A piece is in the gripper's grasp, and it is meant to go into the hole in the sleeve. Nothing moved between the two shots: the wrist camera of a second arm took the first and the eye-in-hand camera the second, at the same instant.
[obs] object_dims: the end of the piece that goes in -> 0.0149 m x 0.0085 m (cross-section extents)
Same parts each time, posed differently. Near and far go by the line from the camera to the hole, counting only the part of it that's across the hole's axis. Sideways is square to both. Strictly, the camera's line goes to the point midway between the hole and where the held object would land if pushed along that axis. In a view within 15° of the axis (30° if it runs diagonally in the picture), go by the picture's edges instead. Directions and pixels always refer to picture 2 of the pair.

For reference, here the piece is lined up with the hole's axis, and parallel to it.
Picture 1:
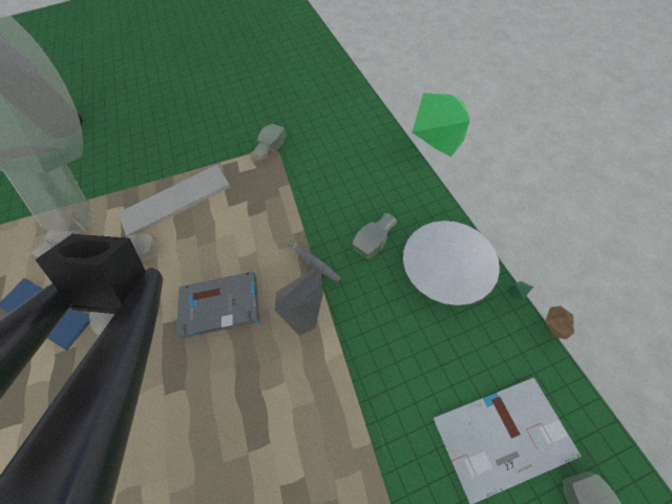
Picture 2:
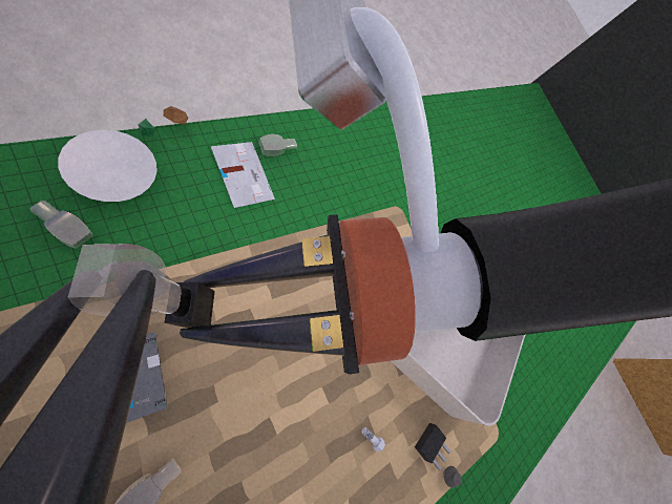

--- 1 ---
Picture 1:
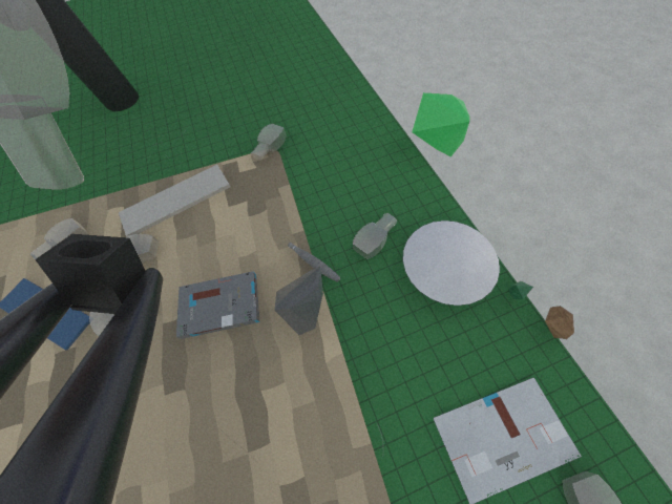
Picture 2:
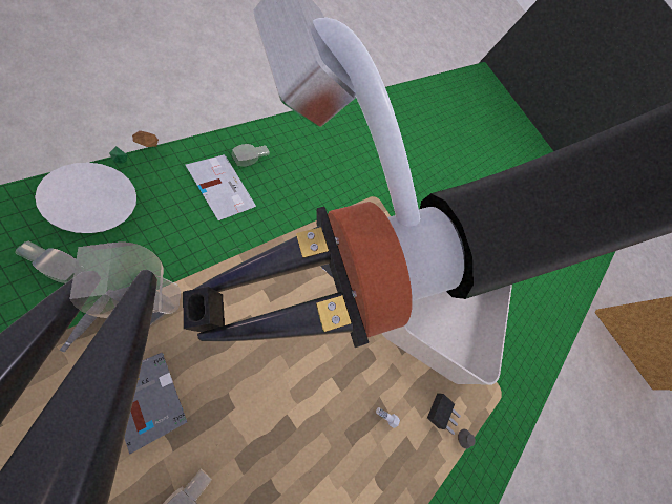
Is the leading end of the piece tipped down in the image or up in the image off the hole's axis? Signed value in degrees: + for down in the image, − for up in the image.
0

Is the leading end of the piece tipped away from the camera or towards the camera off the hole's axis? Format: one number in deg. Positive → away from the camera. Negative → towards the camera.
0

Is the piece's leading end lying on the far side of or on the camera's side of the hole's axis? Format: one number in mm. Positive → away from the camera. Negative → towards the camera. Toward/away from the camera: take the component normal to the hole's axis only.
2

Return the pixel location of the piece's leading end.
[171, 298]

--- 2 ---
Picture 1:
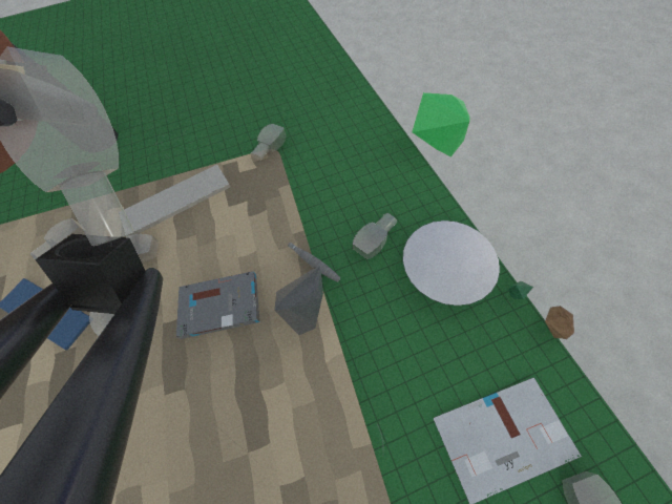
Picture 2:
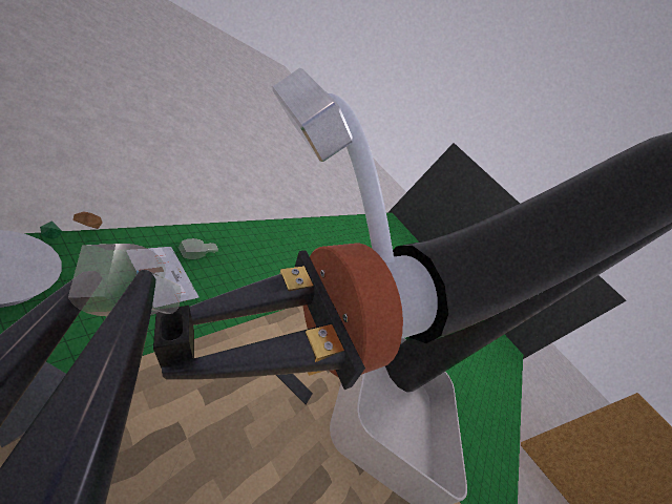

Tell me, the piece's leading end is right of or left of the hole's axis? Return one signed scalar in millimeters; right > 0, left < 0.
3

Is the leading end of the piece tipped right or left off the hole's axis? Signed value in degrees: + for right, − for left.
24

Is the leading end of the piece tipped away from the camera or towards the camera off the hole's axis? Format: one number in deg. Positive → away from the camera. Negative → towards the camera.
18

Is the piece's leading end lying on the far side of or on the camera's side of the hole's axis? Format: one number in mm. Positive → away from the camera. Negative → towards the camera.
12

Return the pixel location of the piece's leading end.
[171, 298]

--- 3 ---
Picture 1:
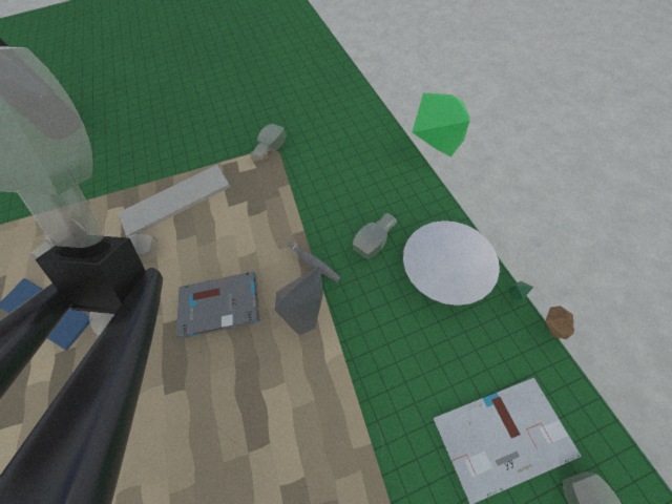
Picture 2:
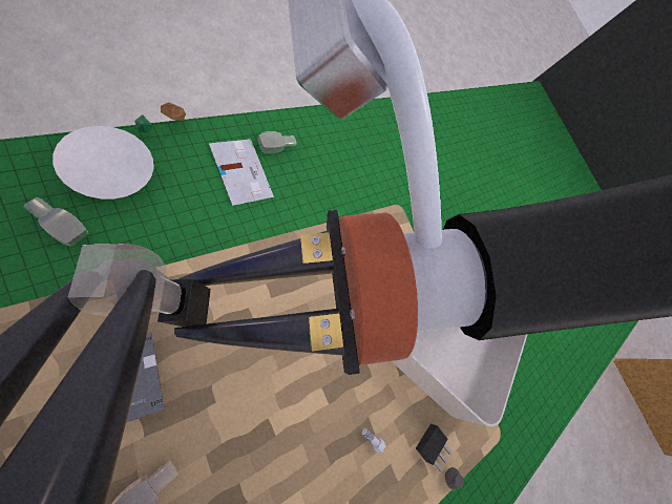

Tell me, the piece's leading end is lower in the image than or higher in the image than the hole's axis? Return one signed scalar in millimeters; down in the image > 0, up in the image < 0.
0

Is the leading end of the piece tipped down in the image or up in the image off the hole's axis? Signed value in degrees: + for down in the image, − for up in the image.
0

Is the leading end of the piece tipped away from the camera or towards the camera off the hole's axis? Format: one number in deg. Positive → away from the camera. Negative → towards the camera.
0

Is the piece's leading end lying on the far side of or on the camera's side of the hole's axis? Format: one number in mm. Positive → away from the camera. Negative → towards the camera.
0

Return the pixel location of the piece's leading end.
[171, 298]

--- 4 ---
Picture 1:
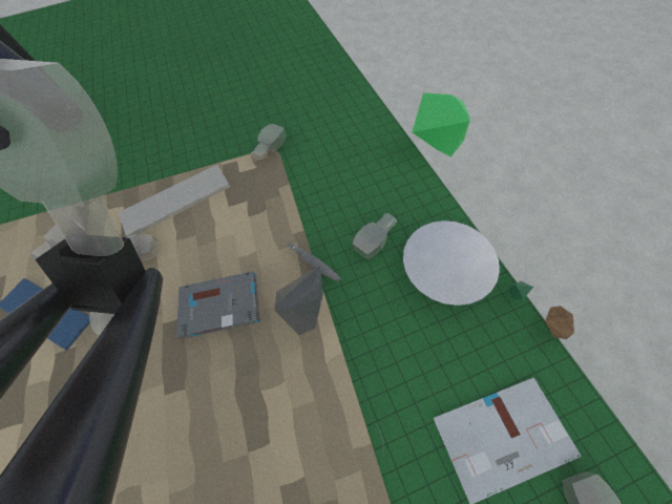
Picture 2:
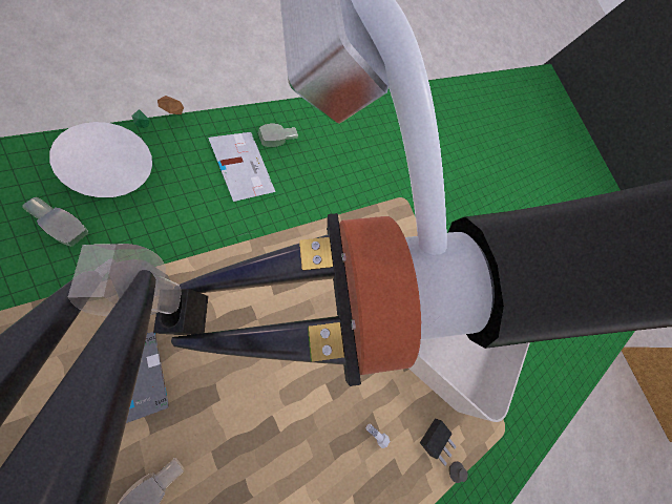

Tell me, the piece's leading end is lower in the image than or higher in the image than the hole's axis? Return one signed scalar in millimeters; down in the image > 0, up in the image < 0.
-5

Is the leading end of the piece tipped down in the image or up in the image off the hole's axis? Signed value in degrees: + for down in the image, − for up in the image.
2

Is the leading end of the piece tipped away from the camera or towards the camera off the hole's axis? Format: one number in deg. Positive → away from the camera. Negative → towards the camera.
1

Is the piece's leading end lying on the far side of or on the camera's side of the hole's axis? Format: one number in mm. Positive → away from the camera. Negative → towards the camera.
1

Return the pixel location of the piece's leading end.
[171, 298]

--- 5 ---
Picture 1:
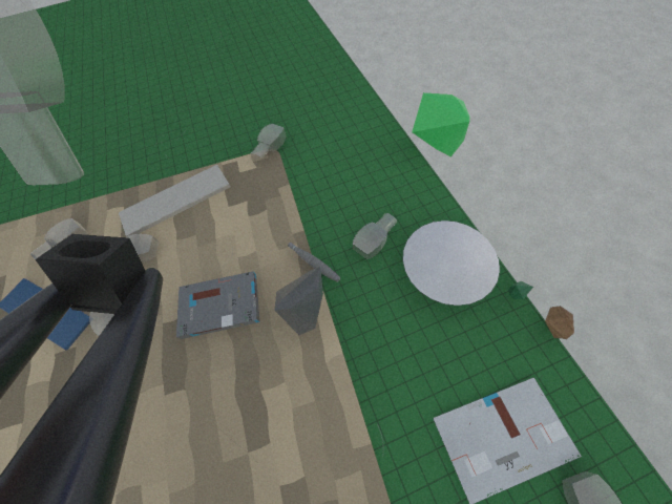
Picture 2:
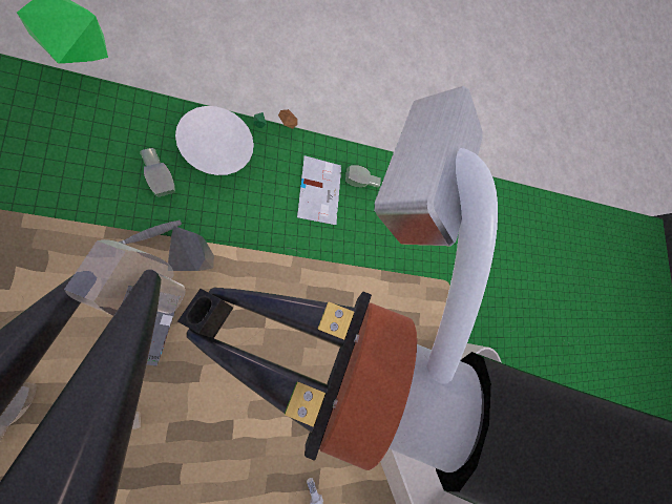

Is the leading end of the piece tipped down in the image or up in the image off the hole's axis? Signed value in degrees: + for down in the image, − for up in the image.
-3

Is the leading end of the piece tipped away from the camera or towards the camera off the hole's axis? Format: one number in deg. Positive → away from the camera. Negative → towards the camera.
0

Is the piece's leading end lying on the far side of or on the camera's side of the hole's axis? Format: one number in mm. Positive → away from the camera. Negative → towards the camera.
4

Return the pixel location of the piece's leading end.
[173, 298]
